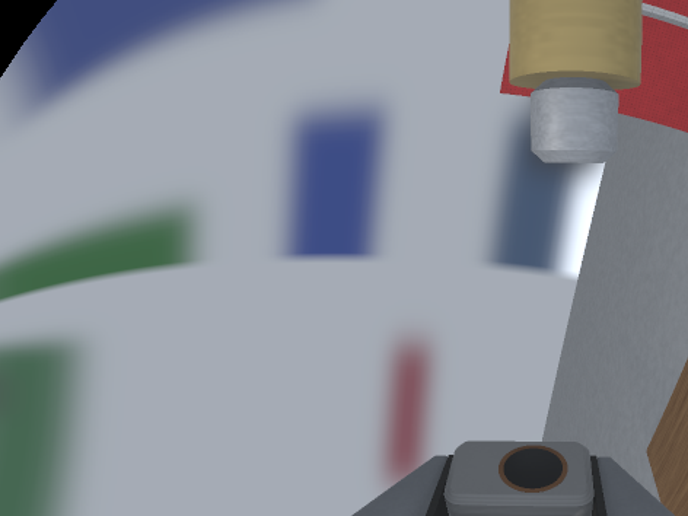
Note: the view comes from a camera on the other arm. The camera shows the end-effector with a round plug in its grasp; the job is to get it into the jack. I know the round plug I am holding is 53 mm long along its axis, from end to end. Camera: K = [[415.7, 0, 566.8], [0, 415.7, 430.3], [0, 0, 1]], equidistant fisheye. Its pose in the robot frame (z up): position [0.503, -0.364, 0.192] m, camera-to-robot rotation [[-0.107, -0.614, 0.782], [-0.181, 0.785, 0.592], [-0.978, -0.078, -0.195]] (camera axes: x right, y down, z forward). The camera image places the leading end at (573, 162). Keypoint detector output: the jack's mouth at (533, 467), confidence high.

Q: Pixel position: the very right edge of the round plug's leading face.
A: (603, 162)
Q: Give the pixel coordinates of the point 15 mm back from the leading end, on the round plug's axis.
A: (574, 76)
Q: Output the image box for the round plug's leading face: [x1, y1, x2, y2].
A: [544, 161, 603, 163]
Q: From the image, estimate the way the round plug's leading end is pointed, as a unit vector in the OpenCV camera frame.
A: [-0.01, 0.78, 0.62]
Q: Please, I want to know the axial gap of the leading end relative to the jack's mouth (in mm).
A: 66.7
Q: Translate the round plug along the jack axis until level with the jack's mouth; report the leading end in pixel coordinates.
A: (562, 469)
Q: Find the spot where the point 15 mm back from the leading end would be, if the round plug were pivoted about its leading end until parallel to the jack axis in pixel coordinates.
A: (577, 76)
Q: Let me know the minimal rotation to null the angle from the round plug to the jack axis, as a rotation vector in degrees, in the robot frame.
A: [1, 0, 1]
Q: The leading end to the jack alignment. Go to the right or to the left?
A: Left
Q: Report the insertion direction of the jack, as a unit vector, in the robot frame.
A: [0.00, 0.99, -0.15]
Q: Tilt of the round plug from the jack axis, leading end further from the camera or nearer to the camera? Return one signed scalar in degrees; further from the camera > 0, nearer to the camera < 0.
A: +1
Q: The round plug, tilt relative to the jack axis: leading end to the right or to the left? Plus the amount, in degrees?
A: 1 degree right
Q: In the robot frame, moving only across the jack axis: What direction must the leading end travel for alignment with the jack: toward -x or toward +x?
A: +x
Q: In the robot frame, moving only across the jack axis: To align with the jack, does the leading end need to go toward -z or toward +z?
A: +z
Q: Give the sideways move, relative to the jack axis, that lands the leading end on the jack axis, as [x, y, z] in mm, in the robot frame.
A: [1.3, 1.1, 7.0]
